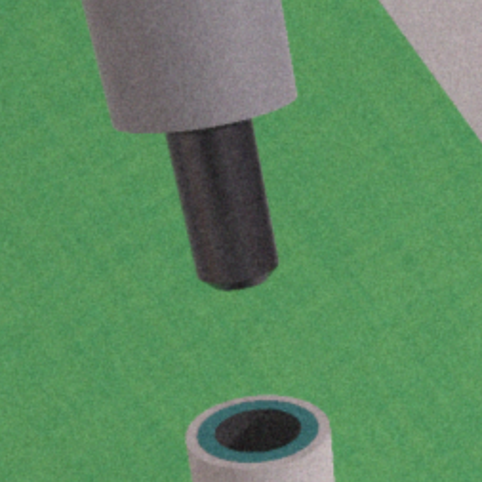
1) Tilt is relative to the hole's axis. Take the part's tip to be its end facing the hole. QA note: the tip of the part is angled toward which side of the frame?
Right
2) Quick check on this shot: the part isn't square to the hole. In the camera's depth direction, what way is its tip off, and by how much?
Toward the camera, 6°
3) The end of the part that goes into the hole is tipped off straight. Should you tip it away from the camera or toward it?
away
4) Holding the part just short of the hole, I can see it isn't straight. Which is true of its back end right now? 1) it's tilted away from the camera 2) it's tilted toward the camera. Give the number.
1
